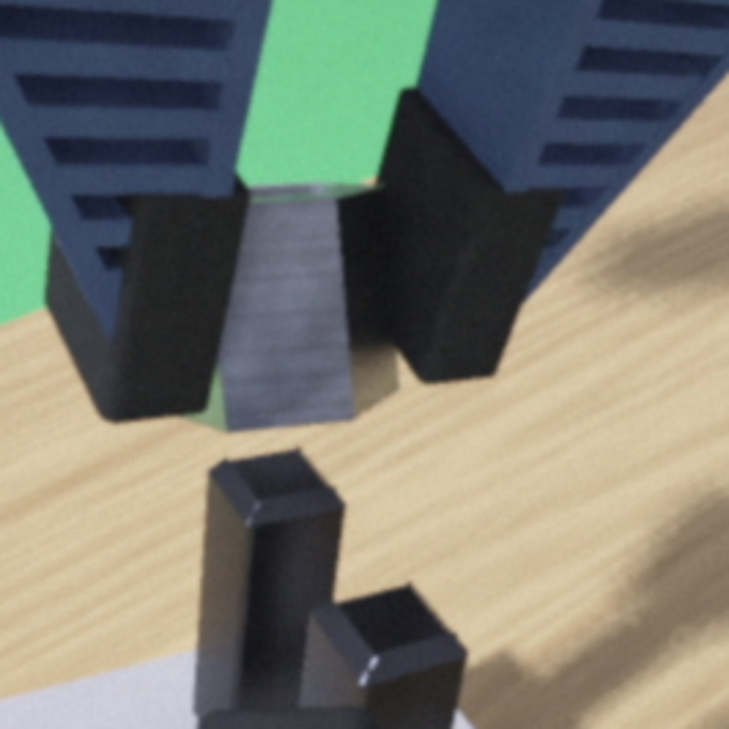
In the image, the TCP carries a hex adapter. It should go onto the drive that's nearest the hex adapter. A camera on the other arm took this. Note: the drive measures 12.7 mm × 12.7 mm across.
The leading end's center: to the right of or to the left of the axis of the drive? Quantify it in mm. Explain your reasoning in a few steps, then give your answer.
Leading end at (284, 402), drive at (278, 473)
Gap along the axis ≈ 9.8 mm
Pushed straight on, it lands at (277, 473)
Its miss has a component of 1.0 px to the left
Scale that way ≈ 8.7 px/mm
Offset = 1.0 / 8.7 = 0.1 mm
So: Left, 0.1 mm
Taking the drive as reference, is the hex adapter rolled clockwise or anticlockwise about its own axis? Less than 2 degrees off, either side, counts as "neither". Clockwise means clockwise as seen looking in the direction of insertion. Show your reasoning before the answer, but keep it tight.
Across its leading end, its midline runs from (170, 413) to (393, 391)
Matched to the drive, that would run from (176, 422) to (381, 384)
So it's rolled about 20° clockwise
So: Clockwise
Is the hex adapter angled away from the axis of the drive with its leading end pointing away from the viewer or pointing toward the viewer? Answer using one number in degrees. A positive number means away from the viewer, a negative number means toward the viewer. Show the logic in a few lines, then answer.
If it were straight, the hex adapter would be seen about 60° from end-on
It's seen about 76° from end-on
Its back end leans 76 - 60 = 16° away from the viewer, so its leading end points toward the viewer
So: -16
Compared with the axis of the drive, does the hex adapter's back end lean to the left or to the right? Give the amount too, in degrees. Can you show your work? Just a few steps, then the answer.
Leading end at (284, 402)
20 mm back along its center line: (266, 226)
If it were straight, that would be at (299, 240)
The difference has a component of 35.6 px to the left
At about 9.57 px/mm, that's 35.6 / 9.57 = 3.7 mm
Its back end leans asin(3.7 / 20) = 11° that way, so its leading end points to the right
So: Left, 11 degrees
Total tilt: 19 degrees
